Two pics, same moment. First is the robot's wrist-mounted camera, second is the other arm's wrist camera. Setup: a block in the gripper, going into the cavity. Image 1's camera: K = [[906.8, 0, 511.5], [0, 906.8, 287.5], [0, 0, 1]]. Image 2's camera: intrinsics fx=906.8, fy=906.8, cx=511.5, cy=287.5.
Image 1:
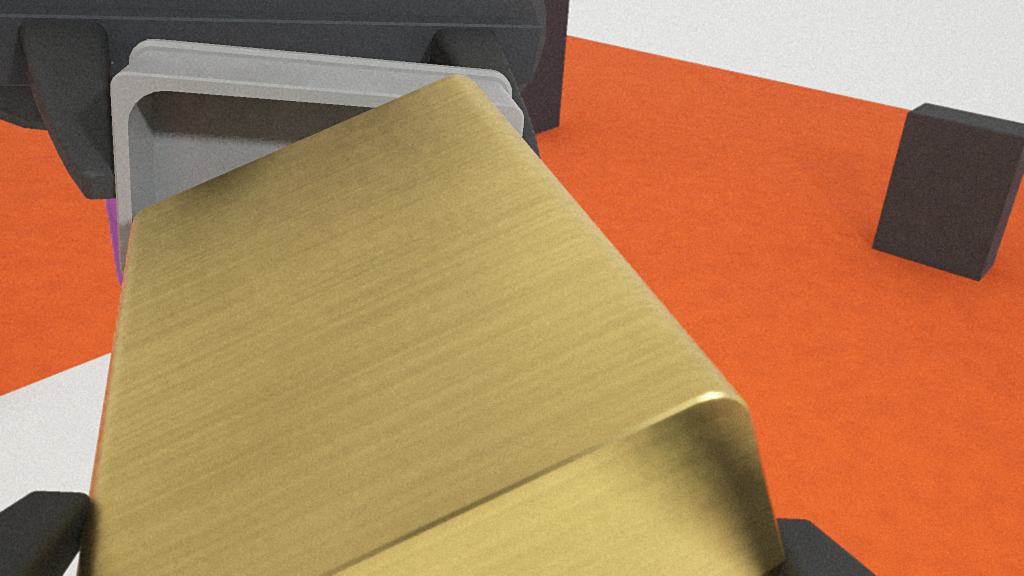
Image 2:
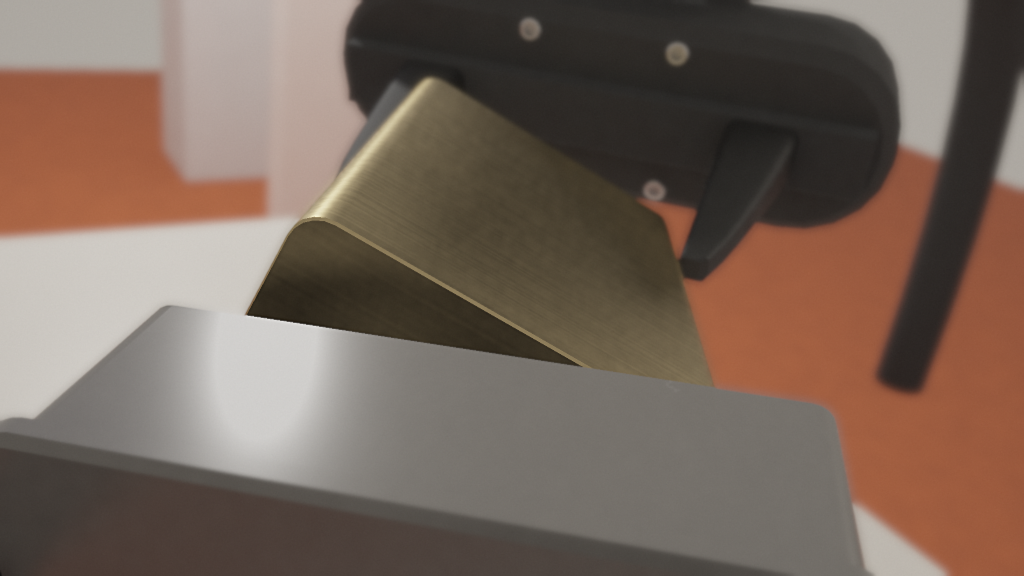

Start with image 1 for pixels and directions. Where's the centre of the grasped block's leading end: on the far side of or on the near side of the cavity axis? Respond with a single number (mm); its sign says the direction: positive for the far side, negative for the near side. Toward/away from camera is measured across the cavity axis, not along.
-1
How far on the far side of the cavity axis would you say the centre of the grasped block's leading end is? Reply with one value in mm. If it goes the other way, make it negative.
-1
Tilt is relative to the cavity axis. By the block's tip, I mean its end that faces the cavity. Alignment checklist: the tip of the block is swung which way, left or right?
left
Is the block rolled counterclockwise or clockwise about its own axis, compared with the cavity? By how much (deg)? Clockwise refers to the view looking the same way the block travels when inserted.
Counterclockwise, 27°
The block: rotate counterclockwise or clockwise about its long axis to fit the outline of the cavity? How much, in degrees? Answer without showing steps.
Clockwise, 27°
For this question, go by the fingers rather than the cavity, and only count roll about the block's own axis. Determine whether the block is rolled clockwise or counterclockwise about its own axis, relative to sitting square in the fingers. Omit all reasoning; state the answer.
Counterclockwise
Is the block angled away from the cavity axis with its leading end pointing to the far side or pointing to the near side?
Near side
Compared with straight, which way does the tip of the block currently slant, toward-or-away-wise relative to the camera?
Toward the camera
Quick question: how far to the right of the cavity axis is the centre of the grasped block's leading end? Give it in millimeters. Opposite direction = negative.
2
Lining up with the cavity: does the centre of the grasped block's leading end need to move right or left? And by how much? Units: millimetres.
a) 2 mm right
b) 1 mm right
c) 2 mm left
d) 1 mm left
c
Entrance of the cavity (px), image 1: (322, 194)
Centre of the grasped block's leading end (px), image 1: (334, 212)
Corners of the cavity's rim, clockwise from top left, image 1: (126, 87), (510, 118), (491, 285), (134, 269)
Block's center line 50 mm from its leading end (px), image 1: (389, 401)
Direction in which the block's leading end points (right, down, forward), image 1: [-0.28, -0.48, 0.83]
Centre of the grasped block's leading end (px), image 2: (476, 426)
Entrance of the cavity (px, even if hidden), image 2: (470, 496)
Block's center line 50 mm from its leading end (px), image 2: (507, 263)
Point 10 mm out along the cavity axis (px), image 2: (492, 436)
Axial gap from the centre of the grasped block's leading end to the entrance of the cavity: 11 mm
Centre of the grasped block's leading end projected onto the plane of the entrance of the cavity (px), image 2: (451, 488)
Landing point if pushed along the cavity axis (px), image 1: (335, 191)
